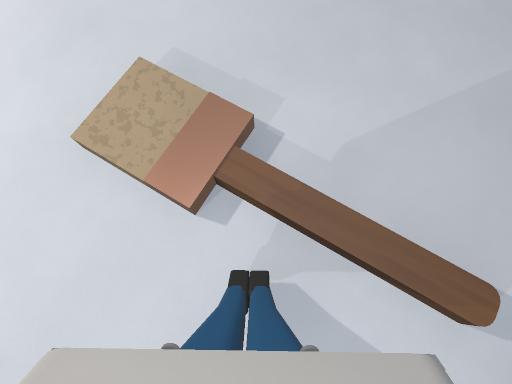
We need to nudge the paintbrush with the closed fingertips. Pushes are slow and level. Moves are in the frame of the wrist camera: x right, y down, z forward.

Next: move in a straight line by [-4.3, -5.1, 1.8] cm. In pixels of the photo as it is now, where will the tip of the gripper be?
[162, 165]

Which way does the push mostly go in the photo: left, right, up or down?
up

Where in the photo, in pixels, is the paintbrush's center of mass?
[231, 168]

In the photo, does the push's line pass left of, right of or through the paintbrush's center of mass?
Left of it

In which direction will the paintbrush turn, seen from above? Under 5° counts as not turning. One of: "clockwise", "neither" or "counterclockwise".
clockwise

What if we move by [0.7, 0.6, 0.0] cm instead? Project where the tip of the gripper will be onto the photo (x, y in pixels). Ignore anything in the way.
[265, 293]

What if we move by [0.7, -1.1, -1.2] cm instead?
[267, 260]
